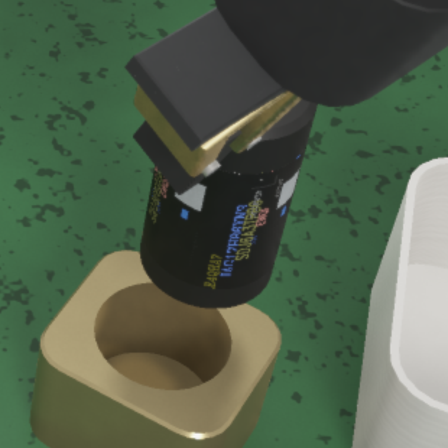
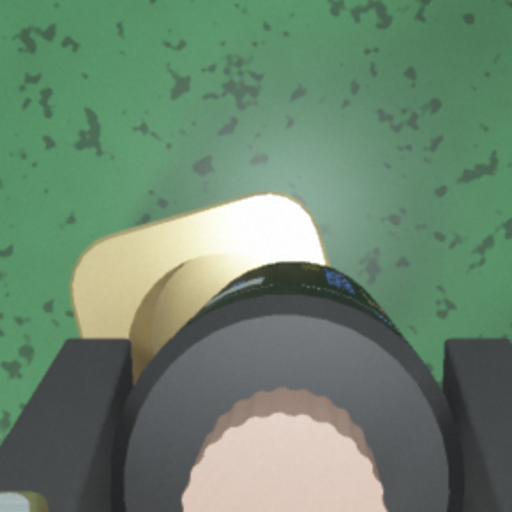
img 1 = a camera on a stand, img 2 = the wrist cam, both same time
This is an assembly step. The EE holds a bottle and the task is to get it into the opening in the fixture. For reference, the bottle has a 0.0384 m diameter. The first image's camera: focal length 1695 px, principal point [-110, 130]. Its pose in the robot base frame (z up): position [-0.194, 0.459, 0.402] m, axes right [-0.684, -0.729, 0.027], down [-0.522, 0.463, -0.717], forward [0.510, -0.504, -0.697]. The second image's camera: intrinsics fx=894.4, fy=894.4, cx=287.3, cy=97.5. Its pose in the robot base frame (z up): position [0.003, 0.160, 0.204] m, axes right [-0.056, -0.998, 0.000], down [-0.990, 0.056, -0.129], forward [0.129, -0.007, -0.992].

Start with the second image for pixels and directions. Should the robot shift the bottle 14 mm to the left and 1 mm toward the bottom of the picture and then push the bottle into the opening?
Yes. It's already straight, so go ahead.
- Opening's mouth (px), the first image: [162, 334]
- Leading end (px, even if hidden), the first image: [204, 261]
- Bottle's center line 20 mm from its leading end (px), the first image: [215, 215]
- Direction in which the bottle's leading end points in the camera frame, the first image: [-0.02, 0.71, 0.71]
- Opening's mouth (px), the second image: [224, 351]
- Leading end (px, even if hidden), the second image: [293, 364]
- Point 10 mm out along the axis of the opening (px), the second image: [220, 359]
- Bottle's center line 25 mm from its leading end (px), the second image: [291, 391]
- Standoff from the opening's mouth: 22 mm
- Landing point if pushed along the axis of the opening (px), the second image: [292, 347]
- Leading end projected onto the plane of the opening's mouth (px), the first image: [193, 309]
